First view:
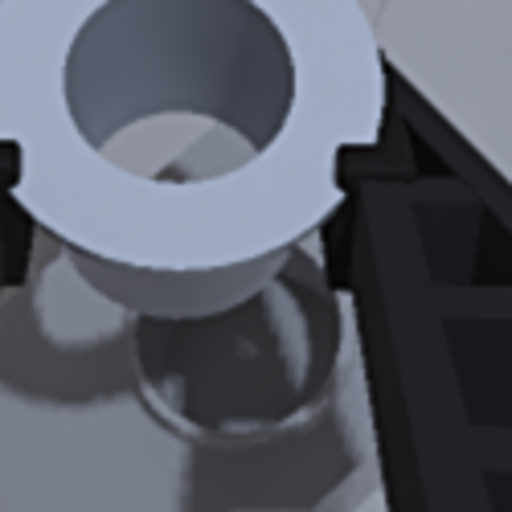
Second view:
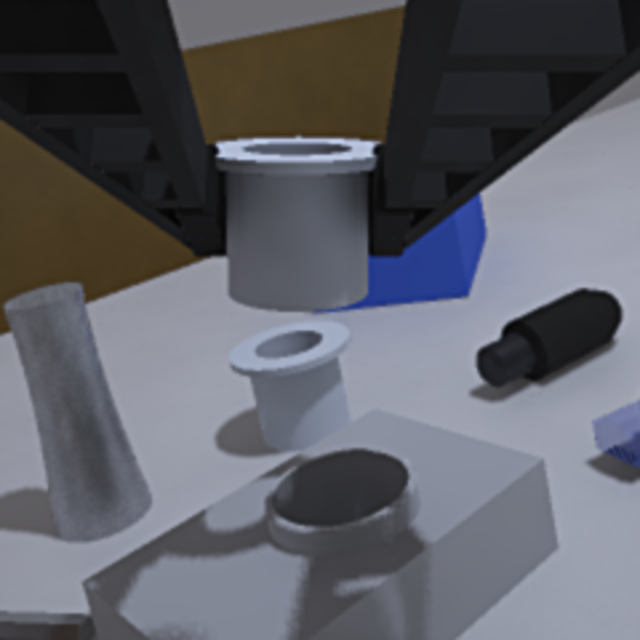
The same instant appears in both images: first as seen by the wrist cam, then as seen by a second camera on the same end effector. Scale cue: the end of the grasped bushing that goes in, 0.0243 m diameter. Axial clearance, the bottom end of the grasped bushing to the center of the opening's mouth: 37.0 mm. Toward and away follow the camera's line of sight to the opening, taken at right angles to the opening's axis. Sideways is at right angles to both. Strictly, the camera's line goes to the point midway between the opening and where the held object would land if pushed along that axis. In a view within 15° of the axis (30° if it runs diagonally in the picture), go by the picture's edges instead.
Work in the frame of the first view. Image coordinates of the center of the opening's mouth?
(237, 327)

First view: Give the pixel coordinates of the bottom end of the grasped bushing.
(177, 198)

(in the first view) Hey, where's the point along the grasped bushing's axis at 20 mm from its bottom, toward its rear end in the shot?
(178, 105)

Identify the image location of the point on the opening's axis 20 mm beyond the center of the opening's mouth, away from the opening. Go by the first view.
(208, 273)

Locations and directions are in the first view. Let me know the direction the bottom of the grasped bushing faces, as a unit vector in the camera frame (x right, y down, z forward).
[0.00, 0.46, 0.89]

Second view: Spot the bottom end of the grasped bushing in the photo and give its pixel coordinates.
(297, 290)

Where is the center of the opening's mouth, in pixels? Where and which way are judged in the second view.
(339, 486)

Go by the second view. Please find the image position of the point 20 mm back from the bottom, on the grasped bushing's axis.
(297, 177)

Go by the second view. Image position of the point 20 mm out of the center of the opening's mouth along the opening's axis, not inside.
(317, 384)

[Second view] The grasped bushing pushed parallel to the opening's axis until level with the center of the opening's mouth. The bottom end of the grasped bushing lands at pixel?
(339, 481)

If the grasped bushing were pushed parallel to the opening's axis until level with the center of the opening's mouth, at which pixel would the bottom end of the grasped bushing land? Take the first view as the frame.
(237, 313)

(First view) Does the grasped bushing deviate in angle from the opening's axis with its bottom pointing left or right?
left

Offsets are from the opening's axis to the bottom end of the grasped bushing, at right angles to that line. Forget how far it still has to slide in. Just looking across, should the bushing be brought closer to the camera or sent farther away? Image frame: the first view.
closer
